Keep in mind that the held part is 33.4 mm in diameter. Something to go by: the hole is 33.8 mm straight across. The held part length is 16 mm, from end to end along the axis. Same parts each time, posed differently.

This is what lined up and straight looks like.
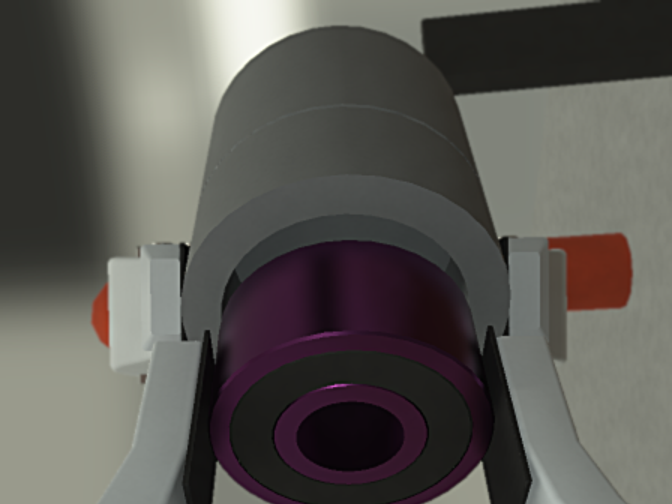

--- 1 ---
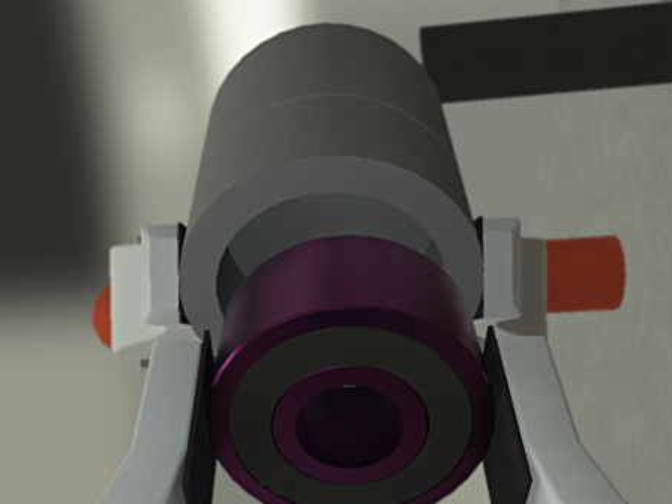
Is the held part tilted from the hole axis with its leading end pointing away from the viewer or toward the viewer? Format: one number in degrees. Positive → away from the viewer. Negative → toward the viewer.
+8
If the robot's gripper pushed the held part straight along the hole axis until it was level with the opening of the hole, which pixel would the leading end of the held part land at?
[343, 283]
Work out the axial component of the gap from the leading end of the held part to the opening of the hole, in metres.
0.0140

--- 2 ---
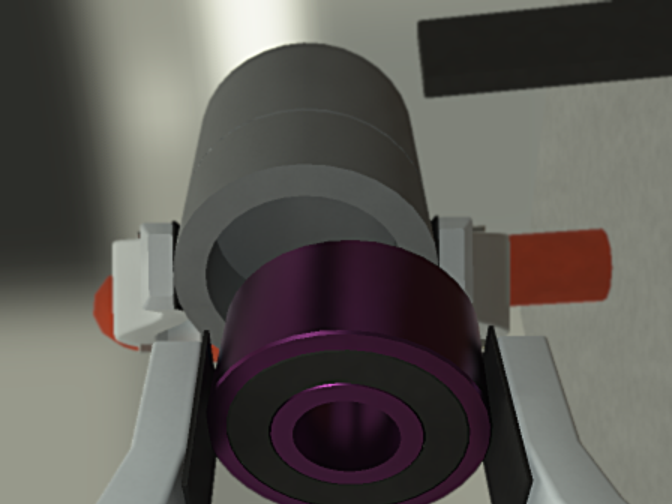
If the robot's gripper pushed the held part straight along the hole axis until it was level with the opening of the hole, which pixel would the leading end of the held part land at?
[343, 222]
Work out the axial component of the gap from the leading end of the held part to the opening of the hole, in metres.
0.0282

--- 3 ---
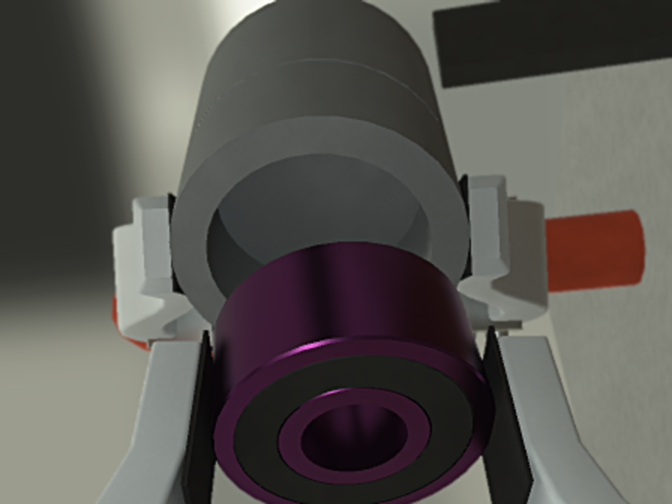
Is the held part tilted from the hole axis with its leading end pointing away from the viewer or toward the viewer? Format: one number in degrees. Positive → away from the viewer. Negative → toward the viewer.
-2
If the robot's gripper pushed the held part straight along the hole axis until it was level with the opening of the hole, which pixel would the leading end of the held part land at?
[336, 255]
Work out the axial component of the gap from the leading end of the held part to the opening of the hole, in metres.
0.0193

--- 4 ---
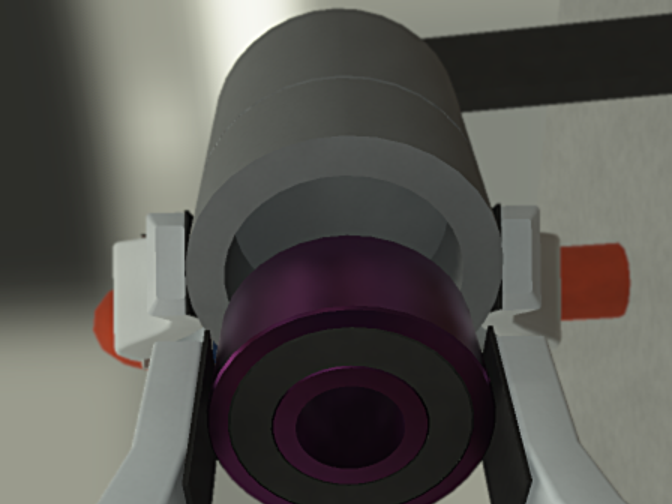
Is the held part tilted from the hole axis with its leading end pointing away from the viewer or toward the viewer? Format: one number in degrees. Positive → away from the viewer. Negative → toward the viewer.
+7
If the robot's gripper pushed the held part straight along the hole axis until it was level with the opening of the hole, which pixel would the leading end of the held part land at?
[343, 294]
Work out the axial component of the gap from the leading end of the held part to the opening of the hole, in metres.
0.0117
